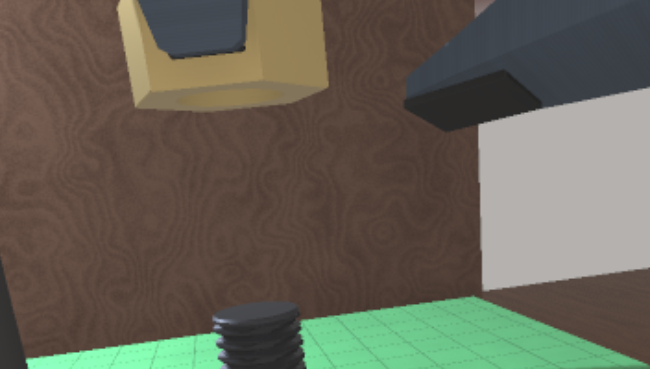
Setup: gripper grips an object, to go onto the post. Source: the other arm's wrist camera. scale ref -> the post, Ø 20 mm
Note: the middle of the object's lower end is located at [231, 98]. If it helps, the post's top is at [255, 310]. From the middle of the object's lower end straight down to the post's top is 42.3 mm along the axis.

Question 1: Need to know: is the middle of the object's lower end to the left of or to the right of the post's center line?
right
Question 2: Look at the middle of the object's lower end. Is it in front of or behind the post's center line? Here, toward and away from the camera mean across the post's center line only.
in front
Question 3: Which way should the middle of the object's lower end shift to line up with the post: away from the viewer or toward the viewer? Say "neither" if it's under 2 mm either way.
away
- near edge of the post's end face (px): [256, 318]
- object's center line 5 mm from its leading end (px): [227, 69]
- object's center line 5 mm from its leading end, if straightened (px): [227, 69]
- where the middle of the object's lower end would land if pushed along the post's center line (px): [261, 317]
